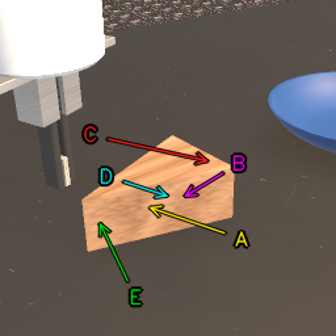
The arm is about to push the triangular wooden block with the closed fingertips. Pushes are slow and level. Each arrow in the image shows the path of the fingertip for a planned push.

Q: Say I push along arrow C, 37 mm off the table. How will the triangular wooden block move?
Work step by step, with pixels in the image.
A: The push goes from (107, 139) to (206, 160).
In the image, it goes mostly right.
The center of mass is at (166, 190). Projected to the push's height, it's at (165, 172).
The push's line passes above the center of mass.
Pushing right, above the center of mass, turns it clockwise.
Answer: It slides, and turns clockwise by about 50° (seen from above).
